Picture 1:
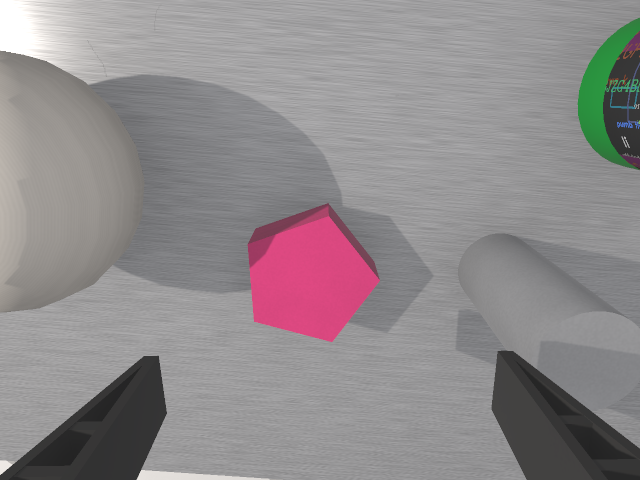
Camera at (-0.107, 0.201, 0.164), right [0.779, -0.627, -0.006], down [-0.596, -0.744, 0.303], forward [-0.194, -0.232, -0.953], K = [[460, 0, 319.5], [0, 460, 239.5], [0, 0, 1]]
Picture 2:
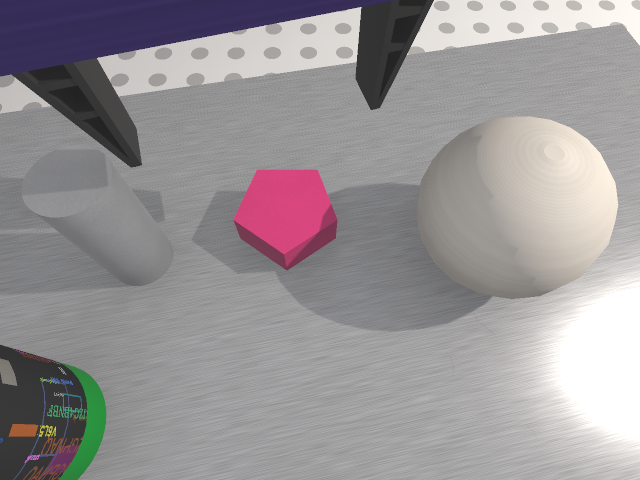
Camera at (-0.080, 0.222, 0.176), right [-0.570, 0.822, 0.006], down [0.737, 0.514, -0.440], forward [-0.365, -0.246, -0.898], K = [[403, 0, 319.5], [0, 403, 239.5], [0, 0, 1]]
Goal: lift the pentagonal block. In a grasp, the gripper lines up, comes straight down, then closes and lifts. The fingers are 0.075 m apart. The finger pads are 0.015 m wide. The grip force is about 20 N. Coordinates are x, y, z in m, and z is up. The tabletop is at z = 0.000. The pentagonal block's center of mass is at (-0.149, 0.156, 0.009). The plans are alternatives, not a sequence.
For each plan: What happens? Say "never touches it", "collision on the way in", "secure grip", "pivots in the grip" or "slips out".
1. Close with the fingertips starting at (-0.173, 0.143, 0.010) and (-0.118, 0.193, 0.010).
secure grip
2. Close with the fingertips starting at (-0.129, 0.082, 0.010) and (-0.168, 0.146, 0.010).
collision on the way in
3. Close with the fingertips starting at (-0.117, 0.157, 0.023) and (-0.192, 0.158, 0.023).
never touches it
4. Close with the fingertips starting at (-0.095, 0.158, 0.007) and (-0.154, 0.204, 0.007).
never touches it
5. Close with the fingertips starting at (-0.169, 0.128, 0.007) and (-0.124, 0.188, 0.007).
secure grip
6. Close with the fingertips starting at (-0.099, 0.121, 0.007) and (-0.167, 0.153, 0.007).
collision on the way in
